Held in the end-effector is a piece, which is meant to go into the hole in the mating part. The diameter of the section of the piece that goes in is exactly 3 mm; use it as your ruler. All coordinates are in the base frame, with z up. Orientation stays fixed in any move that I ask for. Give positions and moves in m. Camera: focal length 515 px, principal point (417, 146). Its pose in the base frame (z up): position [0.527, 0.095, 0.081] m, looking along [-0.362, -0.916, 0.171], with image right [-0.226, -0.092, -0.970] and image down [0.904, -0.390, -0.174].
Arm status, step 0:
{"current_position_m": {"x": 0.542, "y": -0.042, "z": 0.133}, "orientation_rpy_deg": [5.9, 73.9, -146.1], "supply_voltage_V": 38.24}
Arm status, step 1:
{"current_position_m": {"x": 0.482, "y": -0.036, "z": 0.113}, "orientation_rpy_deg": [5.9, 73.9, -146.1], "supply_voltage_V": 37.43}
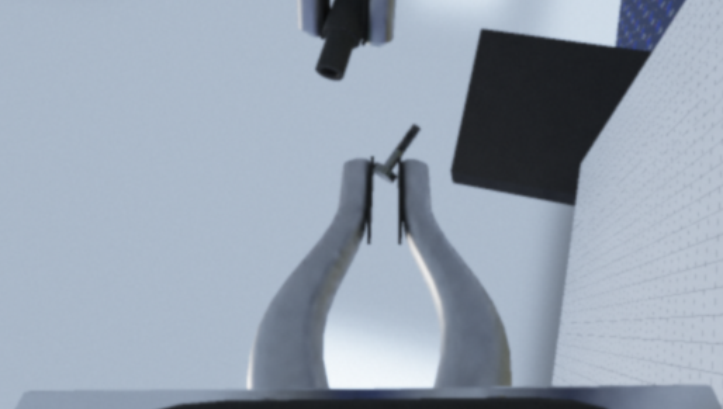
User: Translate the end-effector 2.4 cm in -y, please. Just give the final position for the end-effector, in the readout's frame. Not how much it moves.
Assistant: {"x": 0.482, "y": -0.060, "z": 0.113}
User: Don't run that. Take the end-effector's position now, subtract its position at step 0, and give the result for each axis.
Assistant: {"x": -0.060, "y": 0.006, "z": -0.020}
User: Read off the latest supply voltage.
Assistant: 37.43 V
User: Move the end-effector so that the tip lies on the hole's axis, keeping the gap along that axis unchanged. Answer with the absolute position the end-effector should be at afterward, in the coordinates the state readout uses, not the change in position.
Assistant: {"x": 0.482, "y": -0.026, "z": 0.139}
